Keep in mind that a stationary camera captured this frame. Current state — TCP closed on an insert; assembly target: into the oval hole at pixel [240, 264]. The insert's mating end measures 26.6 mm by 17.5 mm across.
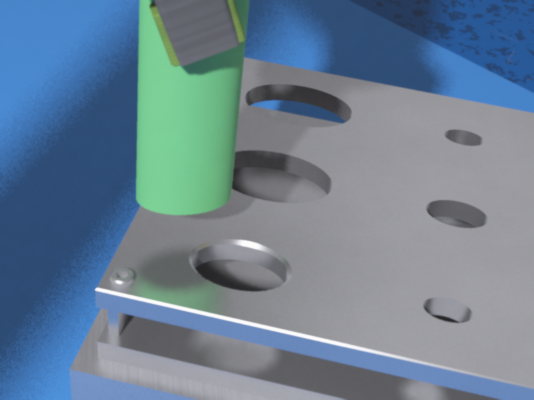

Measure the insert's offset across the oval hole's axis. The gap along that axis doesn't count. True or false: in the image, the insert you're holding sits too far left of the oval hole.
True

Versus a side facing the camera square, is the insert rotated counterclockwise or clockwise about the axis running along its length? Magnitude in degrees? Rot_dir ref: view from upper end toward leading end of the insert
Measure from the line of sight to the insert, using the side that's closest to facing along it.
counterclockwise, 13°

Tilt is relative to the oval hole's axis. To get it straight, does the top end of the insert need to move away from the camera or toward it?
Toward

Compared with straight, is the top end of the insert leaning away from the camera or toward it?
Away

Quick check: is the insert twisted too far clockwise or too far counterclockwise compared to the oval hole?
counterclockwise

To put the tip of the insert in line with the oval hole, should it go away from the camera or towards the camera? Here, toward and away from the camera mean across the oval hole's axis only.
towards

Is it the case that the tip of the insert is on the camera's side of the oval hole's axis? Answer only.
no
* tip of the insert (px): [184, 195]
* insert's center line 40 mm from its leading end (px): [191, 68]
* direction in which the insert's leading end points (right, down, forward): [-0.10, 0.80, 0.59]
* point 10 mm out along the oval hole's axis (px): [243, 237]
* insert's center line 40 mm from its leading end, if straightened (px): [189, 71]
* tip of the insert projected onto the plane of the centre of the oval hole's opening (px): [182, 233]
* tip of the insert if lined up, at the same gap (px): [244, 226]
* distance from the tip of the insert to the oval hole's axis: 20 mm
